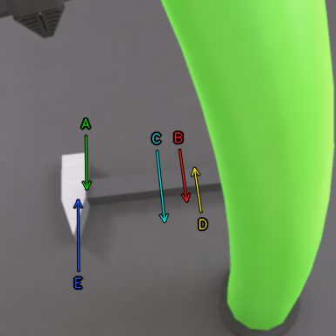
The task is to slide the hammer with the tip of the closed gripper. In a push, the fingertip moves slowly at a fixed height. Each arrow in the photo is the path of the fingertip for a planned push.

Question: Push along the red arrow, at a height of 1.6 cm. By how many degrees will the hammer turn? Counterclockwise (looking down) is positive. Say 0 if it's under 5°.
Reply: -21
